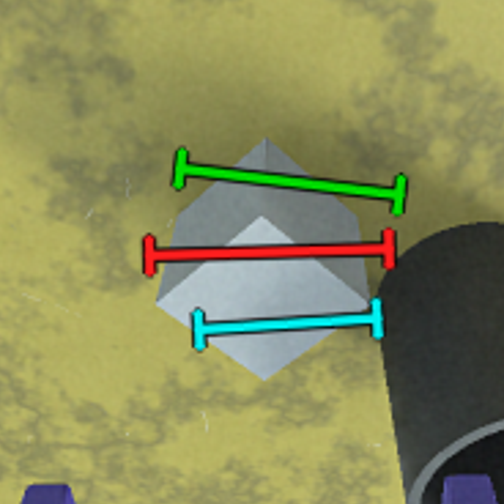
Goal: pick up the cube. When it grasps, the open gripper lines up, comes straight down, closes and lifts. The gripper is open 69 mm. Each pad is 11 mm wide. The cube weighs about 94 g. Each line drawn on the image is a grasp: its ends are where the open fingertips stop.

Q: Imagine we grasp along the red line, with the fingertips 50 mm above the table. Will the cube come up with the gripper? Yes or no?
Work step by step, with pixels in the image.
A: Open fingertips: (149, 255) and (389, 248)
Way in: clear.
Between the pads: nothing. They close 3 mm short of it.
Answer: No
